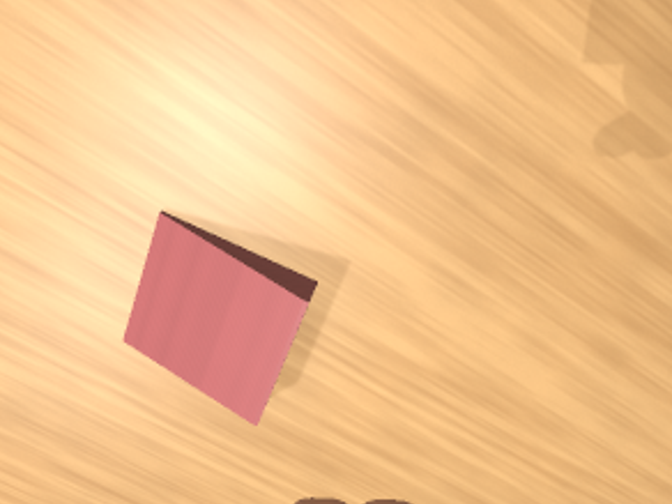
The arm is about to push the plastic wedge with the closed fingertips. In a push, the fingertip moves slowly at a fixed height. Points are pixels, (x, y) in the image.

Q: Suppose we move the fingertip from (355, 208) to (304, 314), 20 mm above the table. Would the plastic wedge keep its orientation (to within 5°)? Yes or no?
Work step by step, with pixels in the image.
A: In the image, it goes mostly down.
The center of mass is at (234, 327). Projected to the push's height, it's at (227, 336).
The push's line passes right of the center of mass.
Pushing down, right of the center of mass, turns it clockwise.
Answer: No
